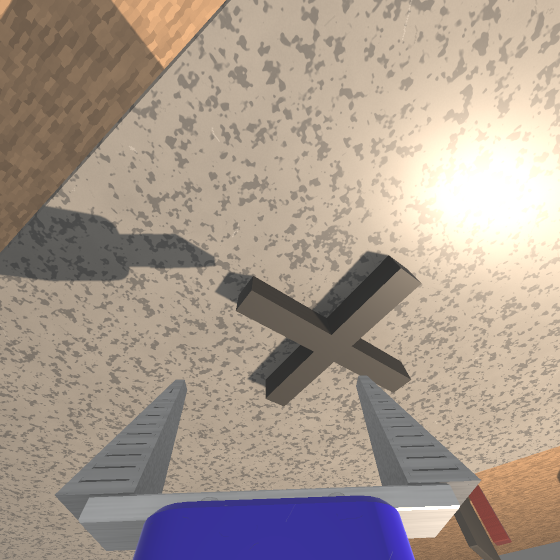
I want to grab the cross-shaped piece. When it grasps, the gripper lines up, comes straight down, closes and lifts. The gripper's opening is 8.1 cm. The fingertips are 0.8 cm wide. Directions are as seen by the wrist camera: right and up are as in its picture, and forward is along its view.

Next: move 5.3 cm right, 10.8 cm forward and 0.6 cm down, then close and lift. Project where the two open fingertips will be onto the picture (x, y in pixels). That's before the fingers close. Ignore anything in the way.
(290, 343) and (381, 341)

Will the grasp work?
Yes

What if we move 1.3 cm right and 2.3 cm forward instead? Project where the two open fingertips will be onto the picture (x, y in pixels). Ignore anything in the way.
(223, 368) and (367, 365)

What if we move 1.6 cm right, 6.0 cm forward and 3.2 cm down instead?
(239, 395) and (354, 393)

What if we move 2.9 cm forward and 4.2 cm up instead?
(204, 292) and (342, 290)

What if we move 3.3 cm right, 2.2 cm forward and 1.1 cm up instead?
(260, 348) and (404, 345)

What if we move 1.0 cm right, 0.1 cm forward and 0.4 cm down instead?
(207, 393) and (377, 389)

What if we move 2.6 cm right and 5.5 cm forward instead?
(254, 352) and (372, 350)

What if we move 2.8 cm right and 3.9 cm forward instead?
(254, 359) and (383, 356)

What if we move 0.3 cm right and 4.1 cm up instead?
(191, 297) and (362, 295)
